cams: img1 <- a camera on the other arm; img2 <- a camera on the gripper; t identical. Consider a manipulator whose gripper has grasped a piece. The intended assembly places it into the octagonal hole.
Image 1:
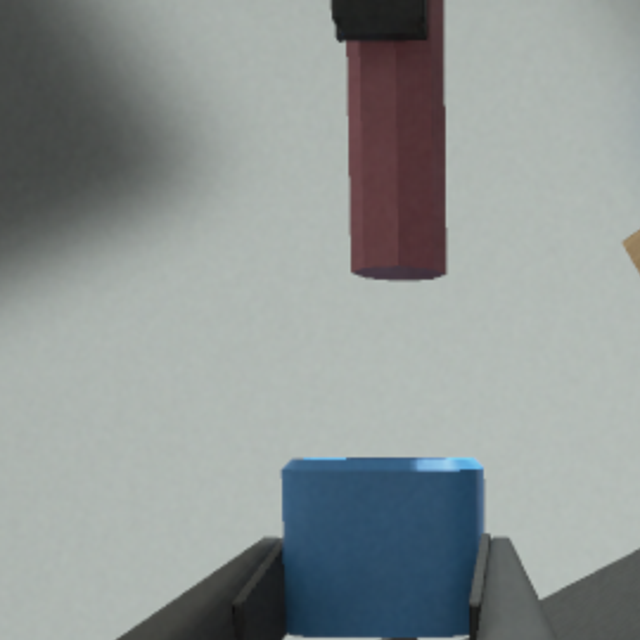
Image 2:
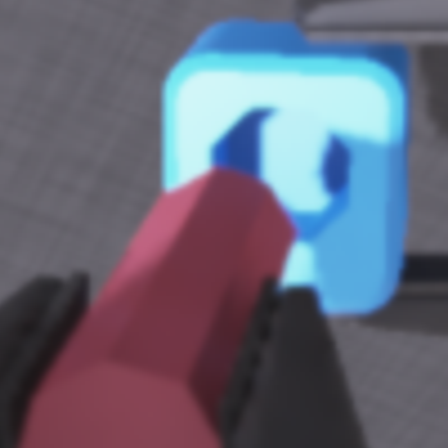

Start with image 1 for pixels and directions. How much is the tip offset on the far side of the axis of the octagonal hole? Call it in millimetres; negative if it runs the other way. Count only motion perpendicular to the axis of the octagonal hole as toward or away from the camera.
2.6
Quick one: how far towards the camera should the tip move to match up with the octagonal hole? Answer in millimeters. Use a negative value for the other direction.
2.6
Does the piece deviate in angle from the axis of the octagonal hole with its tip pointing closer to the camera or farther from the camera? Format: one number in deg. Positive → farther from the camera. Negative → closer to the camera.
0
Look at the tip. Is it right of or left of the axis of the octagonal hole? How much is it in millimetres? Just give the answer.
right, 0.6 mm
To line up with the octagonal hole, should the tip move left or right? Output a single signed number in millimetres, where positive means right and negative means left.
-0.6
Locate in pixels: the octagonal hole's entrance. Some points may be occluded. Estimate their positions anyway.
(397, 458)
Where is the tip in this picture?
(399, 273)
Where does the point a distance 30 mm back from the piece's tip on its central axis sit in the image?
(395, 63)
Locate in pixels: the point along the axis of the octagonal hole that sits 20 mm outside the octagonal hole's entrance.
(395, 322)
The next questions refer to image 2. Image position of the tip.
(224, 238)
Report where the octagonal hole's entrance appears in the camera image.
(279, 176)
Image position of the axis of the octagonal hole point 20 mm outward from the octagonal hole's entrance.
(260, 222)
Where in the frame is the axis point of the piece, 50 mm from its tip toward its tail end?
(139, 419)
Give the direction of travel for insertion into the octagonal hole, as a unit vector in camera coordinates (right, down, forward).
[0.00, -0.30, 0.96]
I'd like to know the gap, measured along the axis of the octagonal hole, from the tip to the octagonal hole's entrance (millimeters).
27.4 mm
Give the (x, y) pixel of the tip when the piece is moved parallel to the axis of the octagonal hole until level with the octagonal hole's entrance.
(255, 172)
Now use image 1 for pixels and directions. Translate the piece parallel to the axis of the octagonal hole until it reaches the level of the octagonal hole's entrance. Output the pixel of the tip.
(401, 457)
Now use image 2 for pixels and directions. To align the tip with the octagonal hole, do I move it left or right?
right
